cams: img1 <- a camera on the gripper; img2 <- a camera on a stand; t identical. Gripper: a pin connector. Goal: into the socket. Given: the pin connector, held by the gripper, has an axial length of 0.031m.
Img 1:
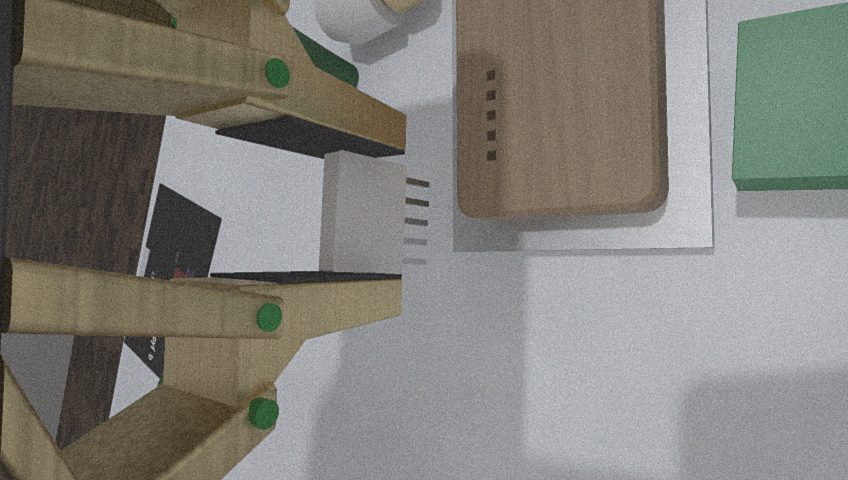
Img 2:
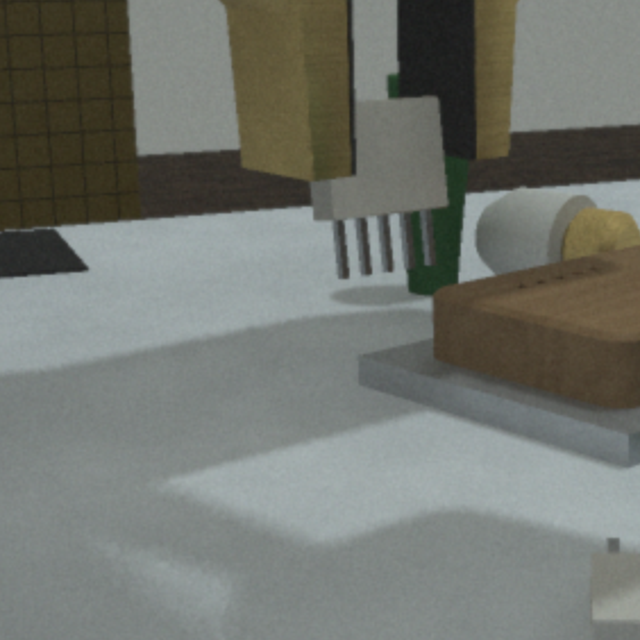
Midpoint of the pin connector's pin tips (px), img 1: (425,223)
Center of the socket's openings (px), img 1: (490,115)
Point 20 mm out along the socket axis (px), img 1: (448,92)
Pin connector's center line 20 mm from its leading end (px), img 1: (367,215)
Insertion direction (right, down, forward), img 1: [0.56, 0.04, 0.82]
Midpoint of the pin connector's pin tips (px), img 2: (388,271)
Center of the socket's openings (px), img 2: (559,276)
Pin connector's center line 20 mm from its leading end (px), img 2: (377,162)
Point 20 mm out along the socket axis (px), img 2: (560,170)
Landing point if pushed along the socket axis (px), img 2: (388,283)
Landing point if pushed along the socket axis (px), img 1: (430,223)

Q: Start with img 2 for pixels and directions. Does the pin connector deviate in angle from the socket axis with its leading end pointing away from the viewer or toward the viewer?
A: Toward

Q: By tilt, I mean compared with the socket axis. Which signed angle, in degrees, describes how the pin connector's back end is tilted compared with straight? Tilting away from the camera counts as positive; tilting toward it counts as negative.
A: +8°

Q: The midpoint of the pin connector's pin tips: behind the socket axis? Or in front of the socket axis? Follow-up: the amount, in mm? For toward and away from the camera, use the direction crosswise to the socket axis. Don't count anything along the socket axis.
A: 5.2 mm in front

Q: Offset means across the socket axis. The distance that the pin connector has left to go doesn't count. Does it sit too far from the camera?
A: No.

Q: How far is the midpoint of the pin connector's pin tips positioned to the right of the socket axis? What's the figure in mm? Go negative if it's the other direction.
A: -31.6

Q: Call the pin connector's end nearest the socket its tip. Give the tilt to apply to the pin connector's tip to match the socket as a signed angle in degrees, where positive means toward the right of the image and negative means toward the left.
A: -5°

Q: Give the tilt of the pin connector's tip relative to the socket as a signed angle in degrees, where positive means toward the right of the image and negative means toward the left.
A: +5°
